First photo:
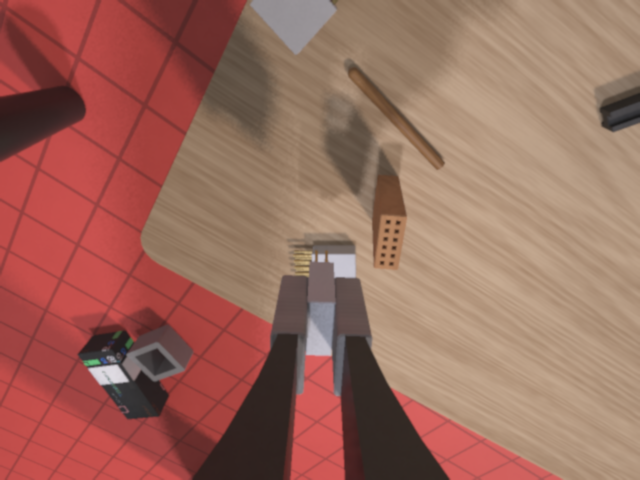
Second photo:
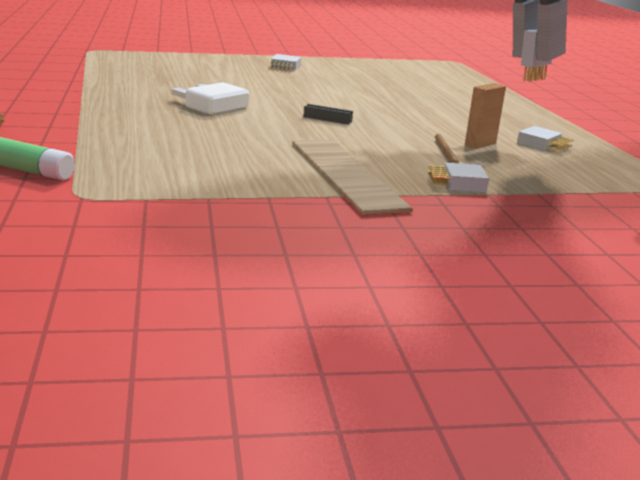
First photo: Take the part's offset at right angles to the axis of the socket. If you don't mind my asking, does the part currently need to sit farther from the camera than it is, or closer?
closer
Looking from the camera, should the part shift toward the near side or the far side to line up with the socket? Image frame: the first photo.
Near side
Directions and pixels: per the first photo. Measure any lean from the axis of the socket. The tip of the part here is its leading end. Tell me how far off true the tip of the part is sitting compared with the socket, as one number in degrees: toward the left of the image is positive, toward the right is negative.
5°
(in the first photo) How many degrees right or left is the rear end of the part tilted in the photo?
5° right.
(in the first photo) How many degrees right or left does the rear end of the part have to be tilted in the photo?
5° left.
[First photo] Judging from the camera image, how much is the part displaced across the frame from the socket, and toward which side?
24.8 mm toward the left
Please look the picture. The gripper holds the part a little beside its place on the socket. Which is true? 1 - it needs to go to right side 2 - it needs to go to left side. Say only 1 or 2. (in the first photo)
1
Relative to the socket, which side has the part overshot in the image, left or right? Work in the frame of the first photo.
Left
